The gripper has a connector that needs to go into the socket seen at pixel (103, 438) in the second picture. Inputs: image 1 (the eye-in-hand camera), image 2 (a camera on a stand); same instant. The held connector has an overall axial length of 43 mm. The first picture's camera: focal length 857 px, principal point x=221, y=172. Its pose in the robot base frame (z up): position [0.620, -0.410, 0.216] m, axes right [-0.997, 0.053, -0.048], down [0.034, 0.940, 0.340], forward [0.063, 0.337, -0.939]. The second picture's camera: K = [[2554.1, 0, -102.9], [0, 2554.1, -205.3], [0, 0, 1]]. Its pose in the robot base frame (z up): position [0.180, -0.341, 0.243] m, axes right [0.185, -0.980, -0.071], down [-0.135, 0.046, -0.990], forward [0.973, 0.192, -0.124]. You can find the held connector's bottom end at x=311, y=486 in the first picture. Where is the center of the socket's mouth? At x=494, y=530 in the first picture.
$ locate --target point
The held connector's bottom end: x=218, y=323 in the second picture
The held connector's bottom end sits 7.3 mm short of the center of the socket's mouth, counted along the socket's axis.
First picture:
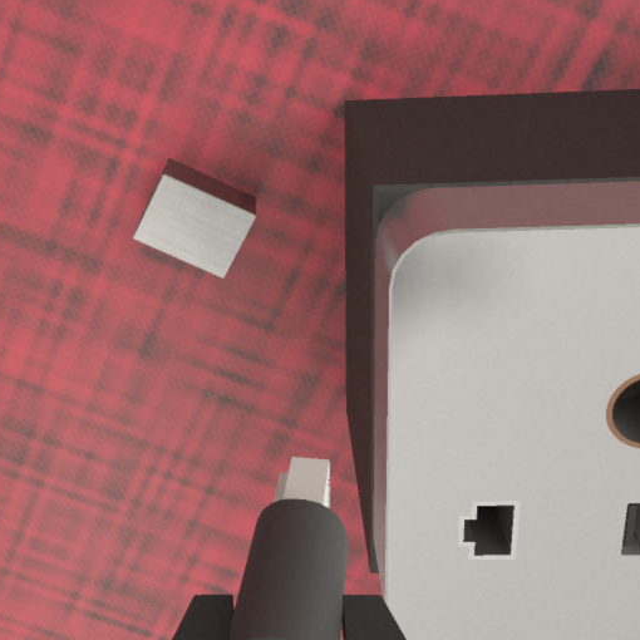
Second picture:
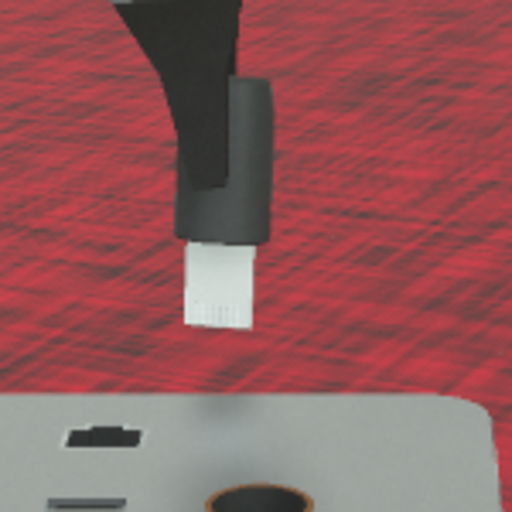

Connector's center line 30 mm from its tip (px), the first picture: x=289, y=611
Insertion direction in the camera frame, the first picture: [0.05, -0.34, 0.94]
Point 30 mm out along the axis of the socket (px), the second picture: x=92, y=262
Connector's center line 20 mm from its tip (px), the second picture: x=222, y=210
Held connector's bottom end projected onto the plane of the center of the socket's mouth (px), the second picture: x=220, y=364
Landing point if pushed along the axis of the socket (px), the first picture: x=309, y=459
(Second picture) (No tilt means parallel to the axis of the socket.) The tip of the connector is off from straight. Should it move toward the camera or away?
away
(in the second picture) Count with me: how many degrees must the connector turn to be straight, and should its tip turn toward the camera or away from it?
8.1 degrees, away from the camera.
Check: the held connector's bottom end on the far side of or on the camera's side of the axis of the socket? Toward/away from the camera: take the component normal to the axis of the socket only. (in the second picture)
Far side
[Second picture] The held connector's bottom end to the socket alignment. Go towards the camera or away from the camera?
Towards
